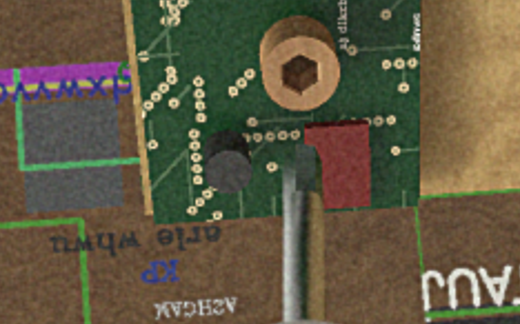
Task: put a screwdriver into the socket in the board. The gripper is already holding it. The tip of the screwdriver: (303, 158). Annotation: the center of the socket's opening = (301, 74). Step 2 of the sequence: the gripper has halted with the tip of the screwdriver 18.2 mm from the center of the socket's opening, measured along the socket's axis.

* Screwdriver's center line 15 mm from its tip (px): (303, 234)
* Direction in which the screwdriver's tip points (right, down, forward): [-0.01, -0.65, 0.76]
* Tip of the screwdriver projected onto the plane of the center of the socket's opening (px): (290, 81)

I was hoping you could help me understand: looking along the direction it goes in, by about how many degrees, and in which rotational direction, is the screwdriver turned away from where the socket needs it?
20° counterclockwise

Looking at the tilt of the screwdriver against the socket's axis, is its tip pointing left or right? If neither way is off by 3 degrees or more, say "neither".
Right

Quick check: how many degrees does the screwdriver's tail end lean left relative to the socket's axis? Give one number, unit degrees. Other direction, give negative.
4

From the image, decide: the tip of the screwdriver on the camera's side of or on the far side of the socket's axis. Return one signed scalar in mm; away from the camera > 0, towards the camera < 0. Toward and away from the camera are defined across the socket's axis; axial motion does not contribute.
1
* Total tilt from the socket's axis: 4 degrees
